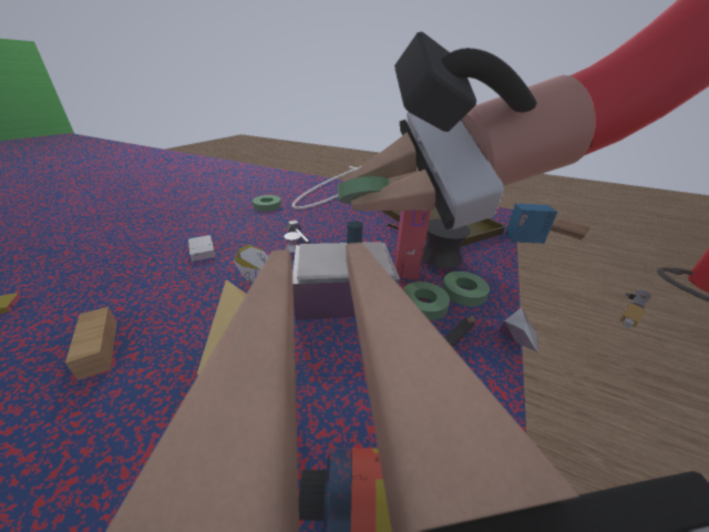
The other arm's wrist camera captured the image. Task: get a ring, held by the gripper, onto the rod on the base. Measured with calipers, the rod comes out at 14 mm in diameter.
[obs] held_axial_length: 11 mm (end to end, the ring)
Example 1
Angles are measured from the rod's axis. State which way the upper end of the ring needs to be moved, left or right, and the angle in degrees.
Right, 8.1 degrees

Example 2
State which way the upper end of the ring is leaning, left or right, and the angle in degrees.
Left, 8.1 degrees

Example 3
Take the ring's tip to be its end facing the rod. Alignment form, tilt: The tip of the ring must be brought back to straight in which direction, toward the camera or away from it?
The tip must be brought back 33.7° away from the camera.

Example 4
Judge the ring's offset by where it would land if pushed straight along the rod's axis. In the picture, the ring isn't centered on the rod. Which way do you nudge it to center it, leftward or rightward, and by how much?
Leftward, 8 mm
